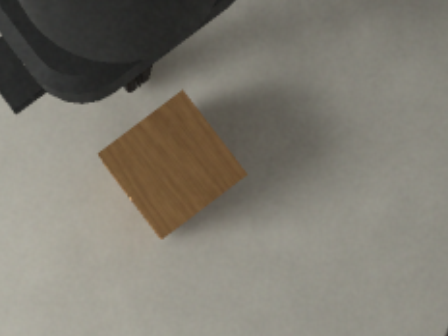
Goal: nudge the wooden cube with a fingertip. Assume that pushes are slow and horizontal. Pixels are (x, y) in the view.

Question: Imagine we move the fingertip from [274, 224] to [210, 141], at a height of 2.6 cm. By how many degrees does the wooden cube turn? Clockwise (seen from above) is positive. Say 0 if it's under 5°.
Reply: -37
